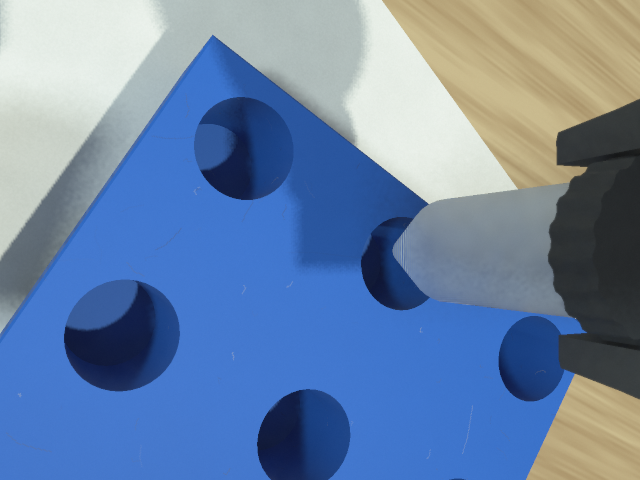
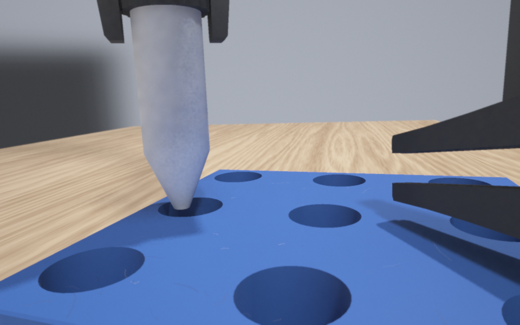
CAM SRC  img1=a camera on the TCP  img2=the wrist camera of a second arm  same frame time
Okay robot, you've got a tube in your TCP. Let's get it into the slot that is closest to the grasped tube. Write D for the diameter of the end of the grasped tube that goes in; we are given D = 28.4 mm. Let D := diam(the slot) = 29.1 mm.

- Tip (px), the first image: (402, 250)
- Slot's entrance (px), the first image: (402, 263)
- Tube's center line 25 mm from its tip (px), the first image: (448, 250)
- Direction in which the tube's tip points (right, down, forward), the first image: [-0.39, 0.02, 0.92]
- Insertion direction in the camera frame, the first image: [-0.39, 0.02, 0.92]
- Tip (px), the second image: (182, 207)
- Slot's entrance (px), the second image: (190, 206)
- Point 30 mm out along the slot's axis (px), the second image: (185, 140)
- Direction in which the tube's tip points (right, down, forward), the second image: [0.04, 0.98, 0.18]
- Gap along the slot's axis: 0 mm
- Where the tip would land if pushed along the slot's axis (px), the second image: (182, 207)
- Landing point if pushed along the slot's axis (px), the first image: (402, 250)
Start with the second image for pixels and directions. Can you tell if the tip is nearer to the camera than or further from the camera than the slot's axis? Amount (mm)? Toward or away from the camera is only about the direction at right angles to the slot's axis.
0 mm
